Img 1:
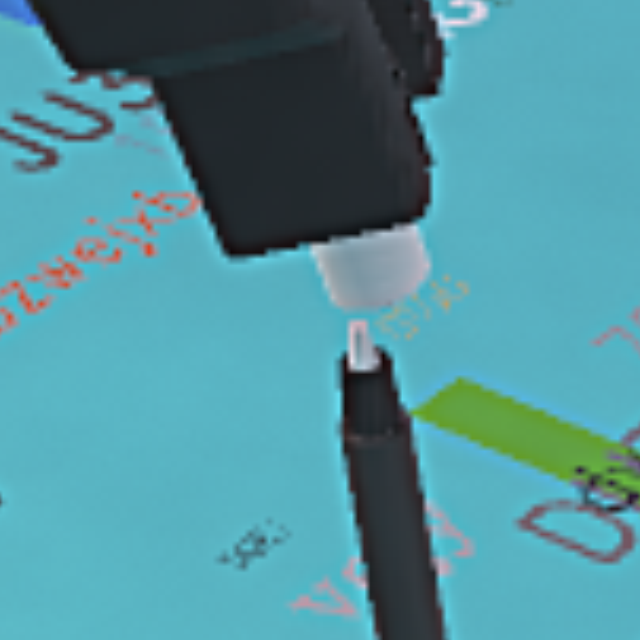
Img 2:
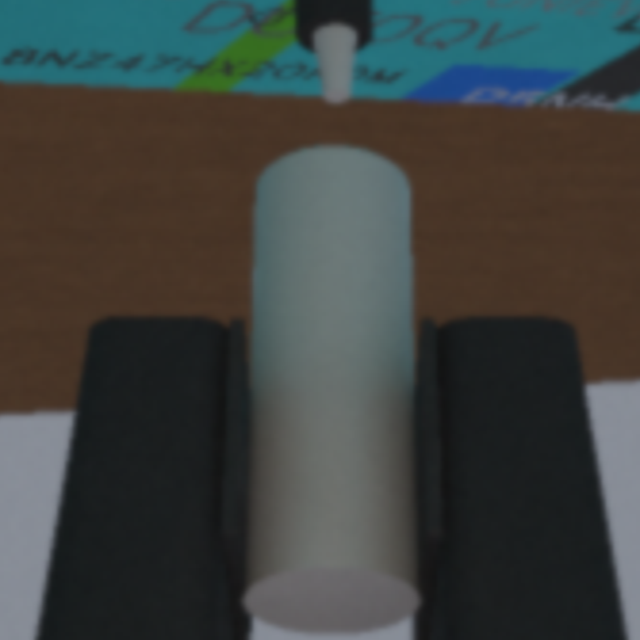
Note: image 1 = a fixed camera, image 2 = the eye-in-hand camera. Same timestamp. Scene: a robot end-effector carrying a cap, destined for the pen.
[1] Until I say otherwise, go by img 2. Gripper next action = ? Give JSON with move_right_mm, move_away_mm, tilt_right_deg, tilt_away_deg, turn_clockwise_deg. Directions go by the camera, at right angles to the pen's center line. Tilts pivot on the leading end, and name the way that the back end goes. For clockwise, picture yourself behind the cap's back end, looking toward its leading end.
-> {"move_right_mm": 0.6, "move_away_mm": -3.4, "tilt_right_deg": 2, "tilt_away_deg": 9, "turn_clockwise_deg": 0}
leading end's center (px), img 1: (379, 279)
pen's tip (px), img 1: (357, 324)
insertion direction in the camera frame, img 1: [0.15, 0.83, 0.54]
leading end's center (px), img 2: (332, 189)
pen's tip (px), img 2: (337, 95)
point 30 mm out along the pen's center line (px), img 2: (351, 473)
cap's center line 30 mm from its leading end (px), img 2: (331, 551)
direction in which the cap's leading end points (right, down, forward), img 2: [0.00, -0.84, 0.54]
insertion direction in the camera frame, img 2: [-0.03, -0.92, 0.40]
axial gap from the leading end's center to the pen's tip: 6.2 mm
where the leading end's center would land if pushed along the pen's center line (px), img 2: (330, 117)
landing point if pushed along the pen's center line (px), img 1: (387, 325)
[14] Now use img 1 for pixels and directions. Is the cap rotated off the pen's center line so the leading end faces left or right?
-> right
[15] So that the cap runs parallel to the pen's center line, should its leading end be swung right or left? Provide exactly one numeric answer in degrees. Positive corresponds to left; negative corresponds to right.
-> 9.3
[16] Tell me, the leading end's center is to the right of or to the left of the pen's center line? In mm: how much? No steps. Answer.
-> right, 3.2 mm
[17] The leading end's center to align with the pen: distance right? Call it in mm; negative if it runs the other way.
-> -3.2
